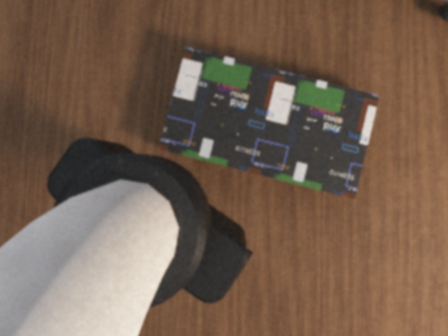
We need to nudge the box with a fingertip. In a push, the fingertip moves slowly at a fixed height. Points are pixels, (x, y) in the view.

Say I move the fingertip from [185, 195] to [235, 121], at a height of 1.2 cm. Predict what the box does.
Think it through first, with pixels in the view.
In the view, it goes mostly up.
The center of mass is at [267, 123].
The push's line passes left of the center of mass.
Pushing up, left of the center of mass, turns it clockwise.
Answer: It slides, and turns clockwise by about 25° (seen from above).
